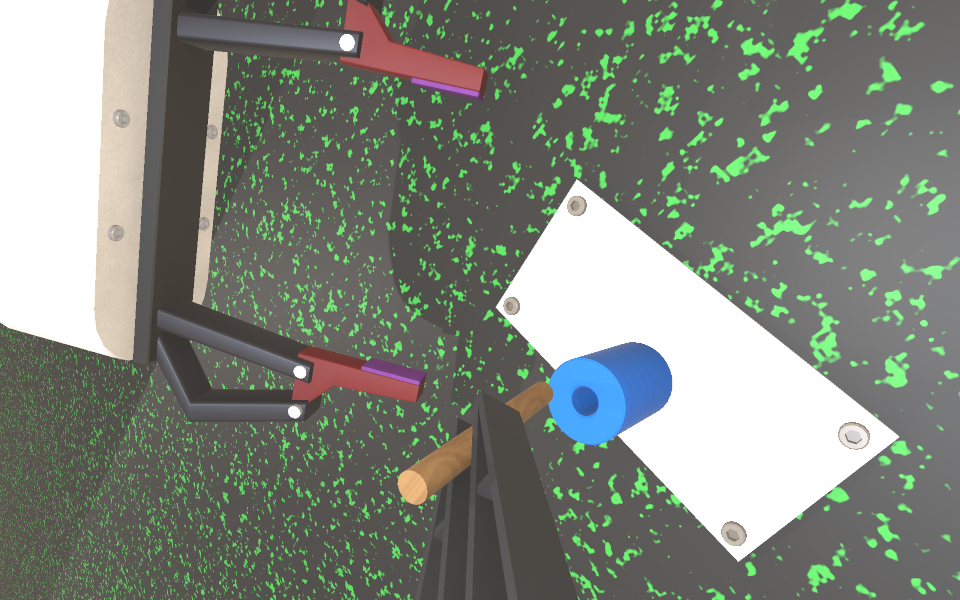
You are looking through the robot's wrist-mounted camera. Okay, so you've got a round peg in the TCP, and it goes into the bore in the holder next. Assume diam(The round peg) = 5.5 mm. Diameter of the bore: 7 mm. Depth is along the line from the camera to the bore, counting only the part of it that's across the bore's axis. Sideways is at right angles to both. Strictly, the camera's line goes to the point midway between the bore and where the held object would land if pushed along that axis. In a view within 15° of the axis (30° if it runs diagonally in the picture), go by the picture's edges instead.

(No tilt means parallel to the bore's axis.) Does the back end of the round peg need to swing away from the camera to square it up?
Yes
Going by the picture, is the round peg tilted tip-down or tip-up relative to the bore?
tip-up
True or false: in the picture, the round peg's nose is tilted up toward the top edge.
True
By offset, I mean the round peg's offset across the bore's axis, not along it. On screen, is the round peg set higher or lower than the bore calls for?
higher
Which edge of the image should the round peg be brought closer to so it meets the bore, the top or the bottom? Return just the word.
bottom
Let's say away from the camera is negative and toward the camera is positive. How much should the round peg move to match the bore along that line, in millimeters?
+6.8 mm
